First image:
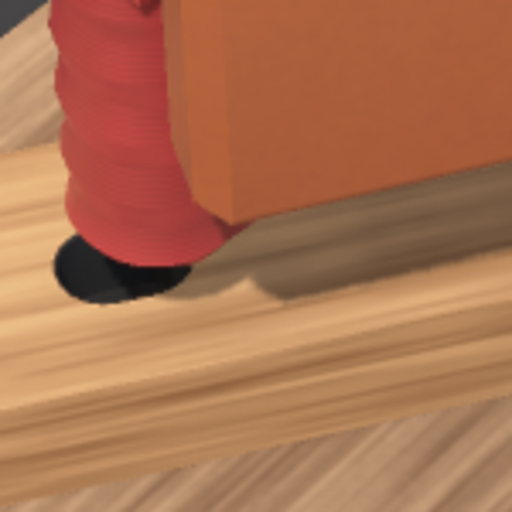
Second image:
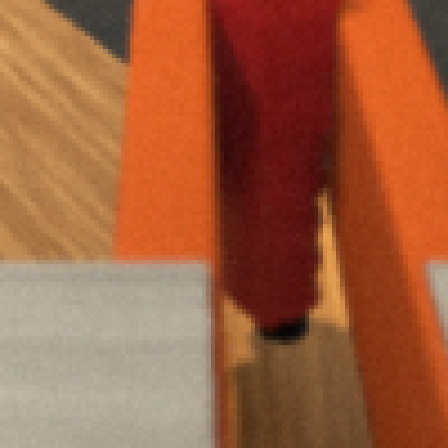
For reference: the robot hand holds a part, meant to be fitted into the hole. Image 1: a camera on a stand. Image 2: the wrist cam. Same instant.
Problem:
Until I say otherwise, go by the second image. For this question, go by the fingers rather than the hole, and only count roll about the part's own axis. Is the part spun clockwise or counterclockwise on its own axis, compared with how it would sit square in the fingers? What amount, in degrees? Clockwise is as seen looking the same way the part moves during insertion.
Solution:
27° counterclockwise

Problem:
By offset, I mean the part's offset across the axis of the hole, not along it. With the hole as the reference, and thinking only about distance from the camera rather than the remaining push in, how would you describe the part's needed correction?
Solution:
Further from the camera

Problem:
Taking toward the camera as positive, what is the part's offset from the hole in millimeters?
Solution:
3.6 mm

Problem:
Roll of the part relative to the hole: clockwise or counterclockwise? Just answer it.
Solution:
Counterclockwise

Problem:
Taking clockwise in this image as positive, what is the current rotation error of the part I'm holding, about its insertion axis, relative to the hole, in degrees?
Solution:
-29°

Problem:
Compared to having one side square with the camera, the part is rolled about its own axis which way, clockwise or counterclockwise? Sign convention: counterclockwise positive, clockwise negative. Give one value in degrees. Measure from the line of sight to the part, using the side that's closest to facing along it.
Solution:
+31

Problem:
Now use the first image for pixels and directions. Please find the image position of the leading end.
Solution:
(195, 242)

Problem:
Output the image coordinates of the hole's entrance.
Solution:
(124, 260)

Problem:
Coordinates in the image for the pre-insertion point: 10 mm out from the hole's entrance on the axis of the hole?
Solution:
(113, 128)

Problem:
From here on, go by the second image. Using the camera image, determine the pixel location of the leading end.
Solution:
(262, 319)

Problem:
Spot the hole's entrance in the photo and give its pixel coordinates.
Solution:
(281, 320)

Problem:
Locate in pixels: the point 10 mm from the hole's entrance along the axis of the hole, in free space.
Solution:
(283, 240)

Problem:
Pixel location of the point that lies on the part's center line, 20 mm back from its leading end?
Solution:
(265, 150)

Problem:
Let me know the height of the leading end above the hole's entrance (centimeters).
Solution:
0.28

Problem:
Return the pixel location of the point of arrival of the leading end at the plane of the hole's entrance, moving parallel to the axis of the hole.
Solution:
(261, 341)

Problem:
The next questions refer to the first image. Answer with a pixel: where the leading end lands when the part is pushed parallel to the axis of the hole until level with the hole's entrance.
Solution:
(197, 277)

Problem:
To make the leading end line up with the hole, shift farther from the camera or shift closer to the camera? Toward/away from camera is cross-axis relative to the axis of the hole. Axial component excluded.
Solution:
Farther

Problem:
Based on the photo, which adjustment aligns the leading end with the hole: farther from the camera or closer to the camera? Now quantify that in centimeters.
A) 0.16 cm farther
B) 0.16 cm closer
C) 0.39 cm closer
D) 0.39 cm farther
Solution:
A

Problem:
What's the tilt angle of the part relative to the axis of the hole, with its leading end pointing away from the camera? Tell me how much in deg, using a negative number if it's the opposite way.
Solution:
0
